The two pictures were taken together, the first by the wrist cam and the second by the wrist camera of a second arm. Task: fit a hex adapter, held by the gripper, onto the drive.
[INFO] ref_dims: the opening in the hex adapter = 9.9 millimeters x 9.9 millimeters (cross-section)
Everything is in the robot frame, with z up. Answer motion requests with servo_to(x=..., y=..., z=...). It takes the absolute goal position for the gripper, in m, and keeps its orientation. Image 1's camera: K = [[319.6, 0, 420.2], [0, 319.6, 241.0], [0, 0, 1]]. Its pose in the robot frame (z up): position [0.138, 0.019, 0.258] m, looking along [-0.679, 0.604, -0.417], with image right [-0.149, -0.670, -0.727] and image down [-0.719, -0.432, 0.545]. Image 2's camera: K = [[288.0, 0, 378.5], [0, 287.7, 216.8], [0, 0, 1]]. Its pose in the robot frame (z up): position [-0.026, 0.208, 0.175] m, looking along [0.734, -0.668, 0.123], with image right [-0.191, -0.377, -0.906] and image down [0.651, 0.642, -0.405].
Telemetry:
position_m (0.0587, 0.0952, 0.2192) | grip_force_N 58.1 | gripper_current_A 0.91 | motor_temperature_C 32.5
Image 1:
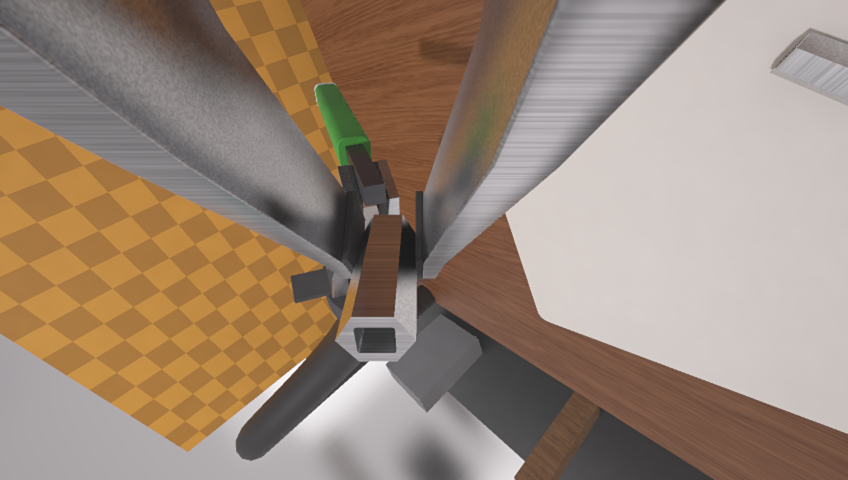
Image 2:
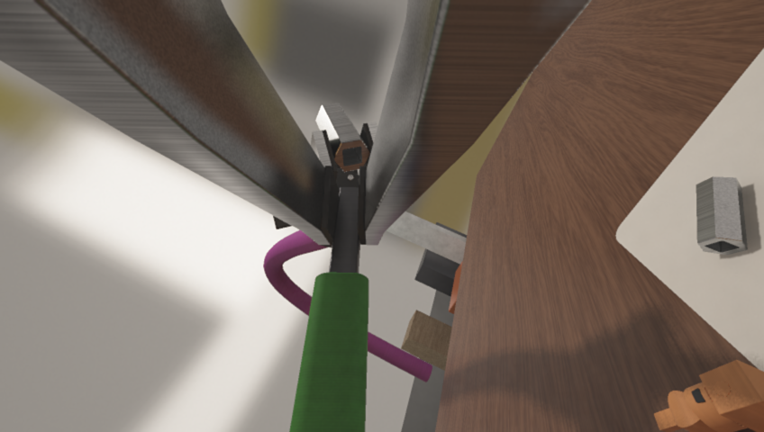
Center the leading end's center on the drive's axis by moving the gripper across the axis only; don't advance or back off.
servo_to(x=0.0581, y=0.0947, z=0.2179)
